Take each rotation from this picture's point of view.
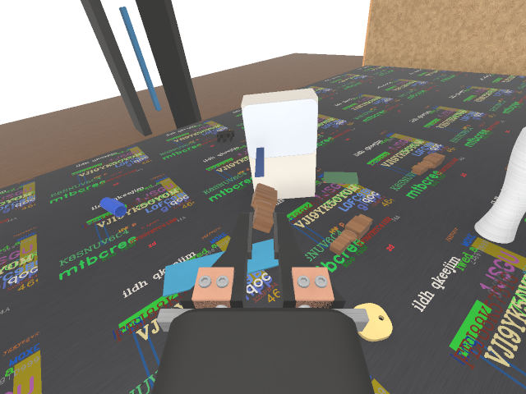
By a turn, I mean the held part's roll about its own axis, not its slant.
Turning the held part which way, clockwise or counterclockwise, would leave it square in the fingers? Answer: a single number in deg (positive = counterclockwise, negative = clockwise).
+20

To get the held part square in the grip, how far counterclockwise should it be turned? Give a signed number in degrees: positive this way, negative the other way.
+20

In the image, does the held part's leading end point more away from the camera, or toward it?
away
